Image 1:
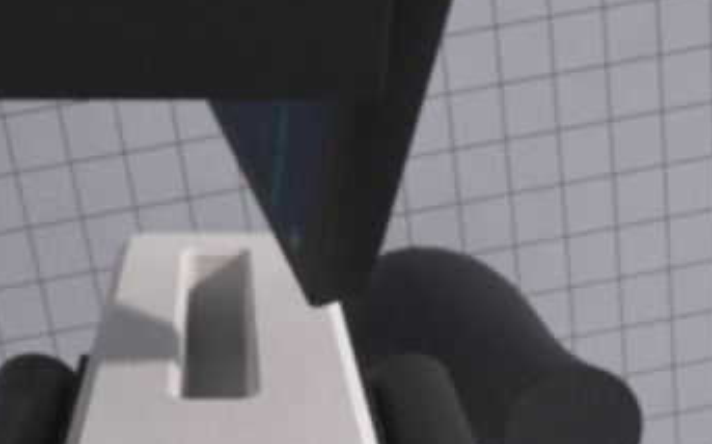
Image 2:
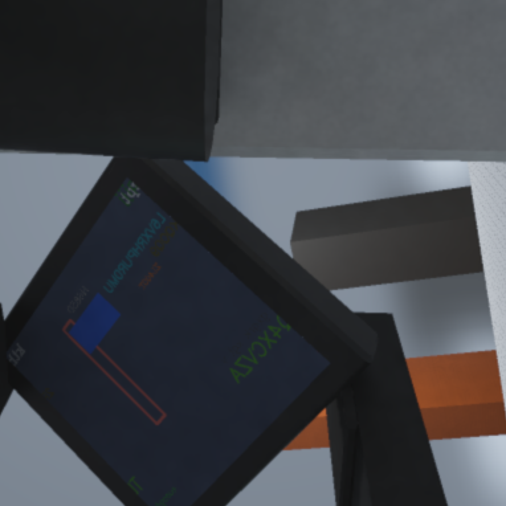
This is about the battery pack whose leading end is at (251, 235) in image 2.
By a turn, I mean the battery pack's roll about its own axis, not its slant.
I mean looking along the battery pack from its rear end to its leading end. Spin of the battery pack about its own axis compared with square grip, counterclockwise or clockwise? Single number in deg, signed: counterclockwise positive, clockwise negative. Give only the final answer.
22
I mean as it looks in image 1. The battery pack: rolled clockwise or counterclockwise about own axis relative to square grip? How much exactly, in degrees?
counterclockwise, 22°
